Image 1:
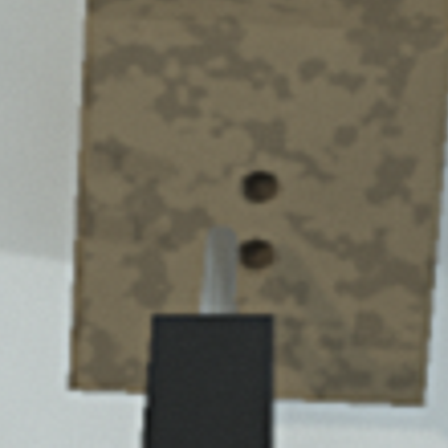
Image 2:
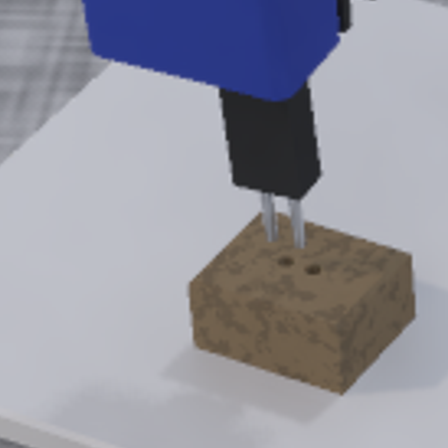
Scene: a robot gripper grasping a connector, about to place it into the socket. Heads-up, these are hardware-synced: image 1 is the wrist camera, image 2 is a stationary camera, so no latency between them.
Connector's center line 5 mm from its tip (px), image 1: (215, 378)
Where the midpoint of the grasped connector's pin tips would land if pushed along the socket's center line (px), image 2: (289, 271)
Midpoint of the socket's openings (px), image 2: (299, 265)
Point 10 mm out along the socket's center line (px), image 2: (290, 164)
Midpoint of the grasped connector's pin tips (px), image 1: (222, 274)
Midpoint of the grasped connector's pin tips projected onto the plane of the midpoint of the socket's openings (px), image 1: (223, 214)
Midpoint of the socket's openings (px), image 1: (258, 224)
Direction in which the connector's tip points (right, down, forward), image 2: [0.05, 0.78, 0.63]
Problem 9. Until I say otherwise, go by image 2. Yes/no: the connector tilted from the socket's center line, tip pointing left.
No
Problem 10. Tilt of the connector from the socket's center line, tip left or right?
Right
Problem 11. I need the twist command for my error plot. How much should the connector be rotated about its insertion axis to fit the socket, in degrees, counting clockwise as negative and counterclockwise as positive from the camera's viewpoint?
-3.7°
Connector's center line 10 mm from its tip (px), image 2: (271, 140)
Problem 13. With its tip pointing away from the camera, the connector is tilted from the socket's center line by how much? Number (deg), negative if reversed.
0.0
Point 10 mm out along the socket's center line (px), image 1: (256, 440)
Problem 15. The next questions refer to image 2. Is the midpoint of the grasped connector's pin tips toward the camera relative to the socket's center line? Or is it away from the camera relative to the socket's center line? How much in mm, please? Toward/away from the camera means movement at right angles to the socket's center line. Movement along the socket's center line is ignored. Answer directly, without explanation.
Toward, 0.7 mm
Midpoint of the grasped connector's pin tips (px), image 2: (286, 242)
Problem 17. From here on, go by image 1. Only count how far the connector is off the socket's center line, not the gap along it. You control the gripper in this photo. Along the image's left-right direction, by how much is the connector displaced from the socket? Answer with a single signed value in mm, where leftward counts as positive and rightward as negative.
+1.1 mm
